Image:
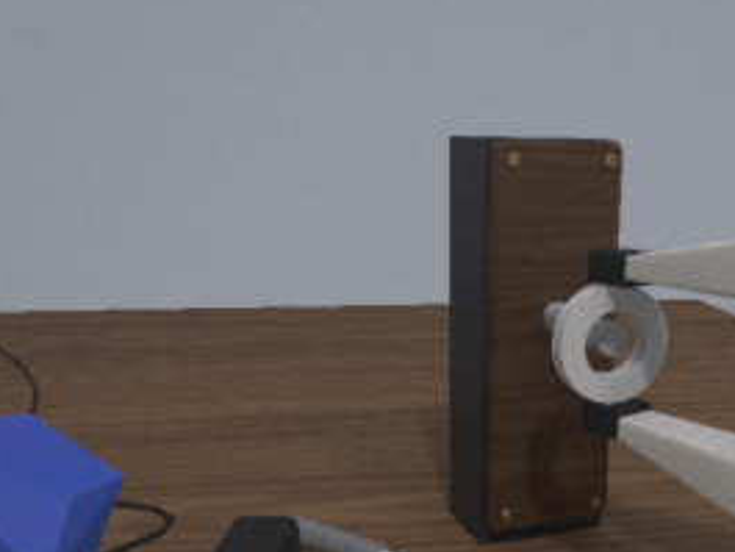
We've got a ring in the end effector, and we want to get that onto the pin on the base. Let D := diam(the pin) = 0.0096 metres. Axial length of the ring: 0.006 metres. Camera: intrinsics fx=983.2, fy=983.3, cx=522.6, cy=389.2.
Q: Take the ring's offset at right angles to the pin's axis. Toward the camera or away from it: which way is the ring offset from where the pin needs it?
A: Toward

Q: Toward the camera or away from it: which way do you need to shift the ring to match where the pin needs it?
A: Away

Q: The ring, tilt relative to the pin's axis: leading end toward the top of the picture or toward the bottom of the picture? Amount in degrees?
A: 0 deg

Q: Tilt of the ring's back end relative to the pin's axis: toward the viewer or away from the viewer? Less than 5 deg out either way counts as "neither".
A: neither
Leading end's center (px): [605, 340]
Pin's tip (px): [612, 339]
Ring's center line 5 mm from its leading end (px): [613, 343]
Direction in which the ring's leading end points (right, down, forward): [-0.40, -0.25, 0.88]
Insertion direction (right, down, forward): [-0.40, -0.25, 0.88]
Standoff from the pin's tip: 4 mm
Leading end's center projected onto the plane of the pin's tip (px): [598, 337]
